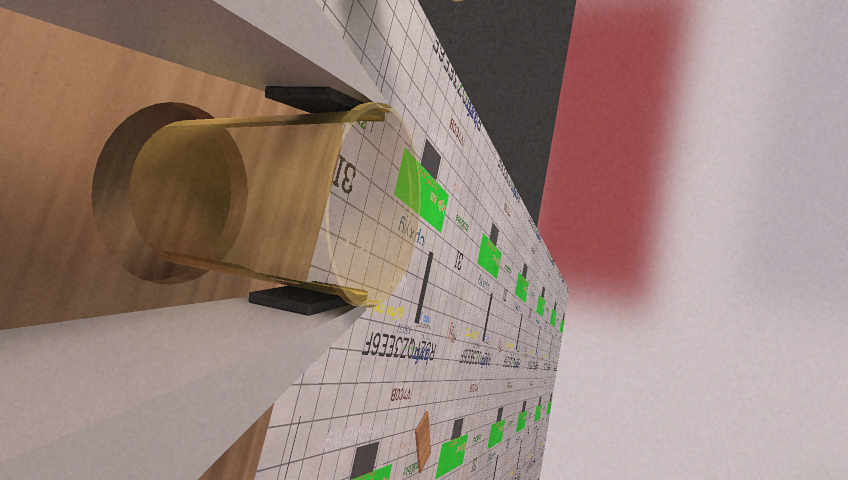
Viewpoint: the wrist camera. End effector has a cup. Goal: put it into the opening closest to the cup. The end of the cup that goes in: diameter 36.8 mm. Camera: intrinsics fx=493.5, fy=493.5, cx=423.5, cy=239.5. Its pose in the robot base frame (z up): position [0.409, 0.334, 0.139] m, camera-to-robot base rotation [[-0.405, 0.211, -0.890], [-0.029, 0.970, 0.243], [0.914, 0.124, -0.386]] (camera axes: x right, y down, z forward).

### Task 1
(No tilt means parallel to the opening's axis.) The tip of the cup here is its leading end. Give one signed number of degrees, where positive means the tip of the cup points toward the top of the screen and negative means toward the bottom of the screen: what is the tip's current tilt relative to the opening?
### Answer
-2
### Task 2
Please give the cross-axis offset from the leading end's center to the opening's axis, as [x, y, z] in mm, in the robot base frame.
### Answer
[-1.7, 1.2, 0.0]
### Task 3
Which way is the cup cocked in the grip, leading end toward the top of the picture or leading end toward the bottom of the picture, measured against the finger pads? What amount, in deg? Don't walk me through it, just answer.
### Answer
2 deg down
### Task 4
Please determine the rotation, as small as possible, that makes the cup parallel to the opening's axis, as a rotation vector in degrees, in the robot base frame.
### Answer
[-2, 2, 0]
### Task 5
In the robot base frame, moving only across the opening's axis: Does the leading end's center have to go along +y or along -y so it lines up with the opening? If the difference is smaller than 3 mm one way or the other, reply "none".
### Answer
none
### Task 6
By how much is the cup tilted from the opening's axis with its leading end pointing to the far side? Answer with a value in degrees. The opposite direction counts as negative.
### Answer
-1
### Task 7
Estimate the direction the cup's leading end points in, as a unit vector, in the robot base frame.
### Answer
[0.03, 0.03, -1.00]
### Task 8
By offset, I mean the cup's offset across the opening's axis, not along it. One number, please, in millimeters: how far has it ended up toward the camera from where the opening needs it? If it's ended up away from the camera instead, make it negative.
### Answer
+1.9 mm
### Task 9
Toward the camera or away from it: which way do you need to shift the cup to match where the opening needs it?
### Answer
Away
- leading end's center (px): (195, 193)
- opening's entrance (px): (182, 195)
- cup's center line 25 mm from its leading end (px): (274, 199)
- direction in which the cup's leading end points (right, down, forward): [-0.93, -0.09, 0.37]
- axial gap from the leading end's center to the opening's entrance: 6.6 mm
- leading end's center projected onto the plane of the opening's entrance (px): (176, 191)
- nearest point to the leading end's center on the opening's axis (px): (201, 197)
